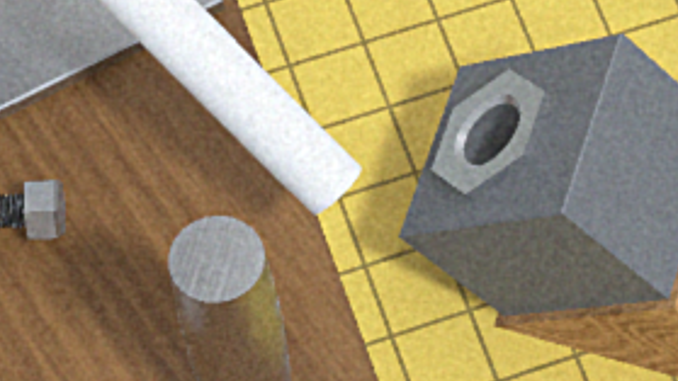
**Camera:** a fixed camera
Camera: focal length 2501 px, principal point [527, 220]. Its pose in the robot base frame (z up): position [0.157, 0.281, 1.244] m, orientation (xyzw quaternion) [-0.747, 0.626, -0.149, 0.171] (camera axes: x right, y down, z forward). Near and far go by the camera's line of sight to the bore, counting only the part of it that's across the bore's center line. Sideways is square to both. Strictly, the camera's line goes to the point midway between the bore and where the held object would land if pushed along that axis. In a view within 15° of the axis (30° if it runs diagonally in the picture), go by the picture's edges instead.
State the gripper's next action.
Tilt the held pipe's rear end 7° down in the image and 22° toward the camera, pivoting on its tip. Move the held pipe 29.1 mm up in the image and 15.6 mm toward the camera. Then push it straight in.

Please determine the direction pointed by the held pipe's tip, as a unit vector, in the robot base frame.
[-0.39, -0.76, -0.52]

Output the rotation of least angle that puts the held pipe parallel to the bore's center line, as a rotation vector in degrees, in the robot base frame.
[13, -15, 12]

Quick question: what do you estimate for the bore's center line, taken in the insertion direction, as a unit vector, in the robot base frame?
[-0.08, -0.66, -0.74]
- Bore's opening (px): [487, 130]
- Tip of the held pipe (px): [337, 190]
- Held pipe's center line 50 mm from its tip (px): [166, 20]
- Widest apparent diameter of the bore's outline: 73 px
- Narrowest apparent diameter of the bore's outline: 41 px
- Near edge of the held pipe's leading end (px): [342, 193]
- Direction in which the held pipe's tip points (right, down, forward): [0.68, 0.69, 0.24]
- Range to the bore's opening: 51.7 cm

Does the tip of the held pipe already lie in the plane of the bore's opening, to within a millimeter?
No
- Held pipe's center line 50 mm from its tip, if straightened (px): [165, 61]
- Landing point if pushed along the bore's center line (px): [369, 214]
